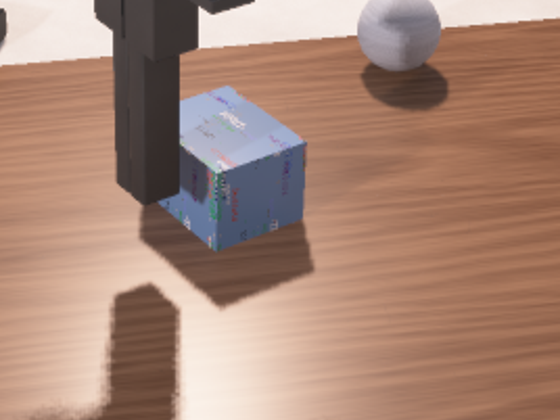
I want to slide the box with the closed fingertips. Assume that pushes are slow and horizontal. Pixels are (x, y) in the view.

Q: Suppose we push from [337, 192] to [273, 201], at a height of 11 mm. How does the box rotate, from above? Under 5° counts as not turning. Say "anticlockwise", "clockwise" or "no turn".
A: clockwise

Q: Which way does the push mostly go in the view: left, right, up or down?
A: left
